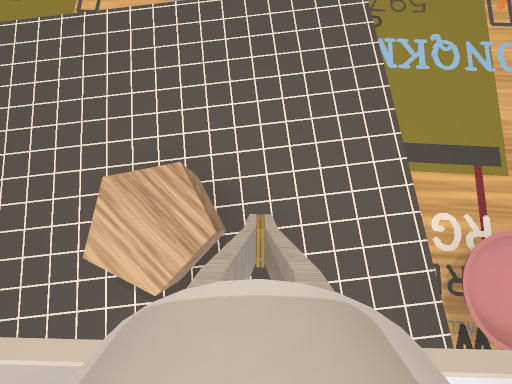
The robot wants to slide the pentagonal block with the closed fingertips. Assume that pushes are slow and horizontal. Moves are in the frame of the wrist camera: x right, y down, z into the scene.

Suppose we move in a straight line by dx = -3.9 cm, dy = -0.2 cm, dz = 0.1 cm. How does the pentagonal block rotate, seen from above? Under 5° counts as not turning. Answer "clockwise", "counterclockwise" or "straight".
straight

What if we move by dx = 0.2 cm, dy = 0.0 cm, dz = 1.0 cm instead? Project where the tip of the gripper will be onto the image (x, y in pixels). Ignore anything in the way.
(263, 227)

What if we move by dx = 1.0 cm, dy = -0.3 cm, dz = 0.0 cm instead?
(275, 225)
